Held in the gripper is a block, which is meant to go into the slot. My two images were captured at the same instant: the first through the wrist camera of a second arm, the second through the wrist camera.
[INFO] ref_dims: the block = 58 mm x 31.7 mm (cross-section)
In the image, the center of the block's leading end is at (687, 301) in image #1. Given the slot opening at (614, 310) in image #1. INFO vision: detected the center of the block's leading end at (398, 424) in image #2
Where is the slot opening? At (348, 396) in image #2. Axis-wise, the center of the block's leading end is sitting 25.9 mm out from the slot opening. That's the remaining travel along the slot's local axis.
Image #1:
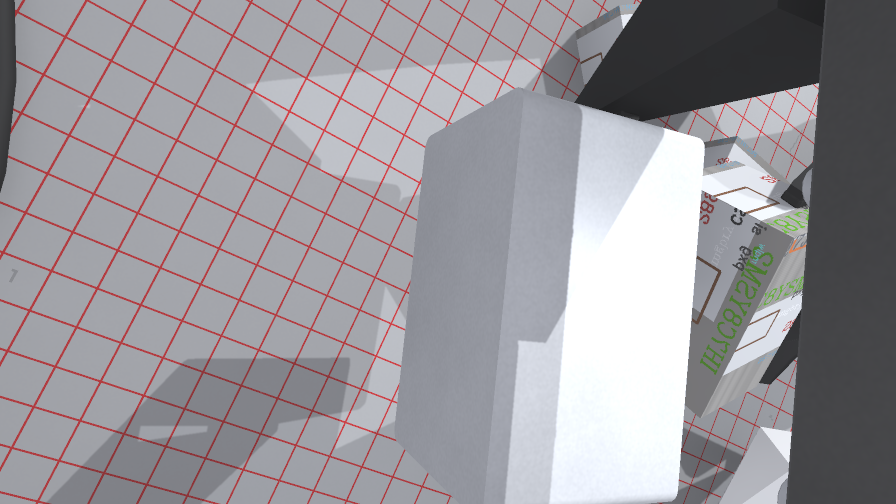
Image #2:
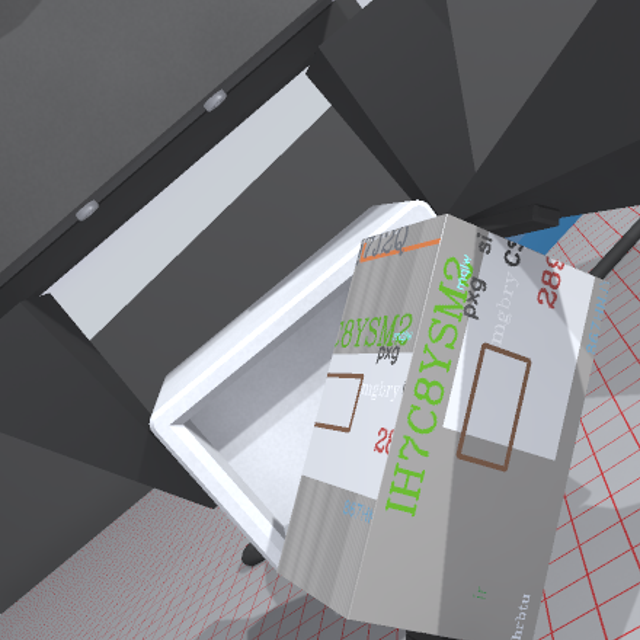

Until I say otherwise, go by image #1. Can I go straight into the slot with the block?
No. Tilt the block's tail end 20 deg toward the bottom of the picture and 4 deg nearer to the camera, pivoting on its leading end. Twist it 33 deg clockwise, as seen from its tail end. Move the block 4 mm toward the bottom of the picture and 3 mm nearer to the camera. Then guide it straight in.
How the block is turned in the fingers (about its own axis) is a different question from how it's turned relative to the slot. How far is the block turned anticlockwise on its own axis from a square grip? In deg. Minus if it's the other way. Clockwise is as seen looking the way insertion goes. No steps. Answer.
-9
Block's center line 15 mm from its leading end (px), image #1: (723, 286)
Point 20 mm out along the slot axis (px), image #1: (677, 316)
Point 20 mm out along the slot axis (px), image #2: (365, 419)
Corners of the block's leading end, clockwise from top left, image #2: (362, 239), (505, 295), (434, 603), (276, 572)
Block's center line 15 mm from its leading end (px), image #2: (447, 431)
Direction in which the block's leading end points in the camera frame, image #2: [-0.39, 0.01, 0.92]
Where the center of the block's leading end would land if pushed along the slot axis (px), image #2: (370, 393)
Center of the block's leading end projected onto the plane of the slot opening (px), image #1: (608, 292)
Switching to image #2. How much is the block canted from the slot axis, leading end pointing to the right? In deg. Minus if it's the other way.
-18
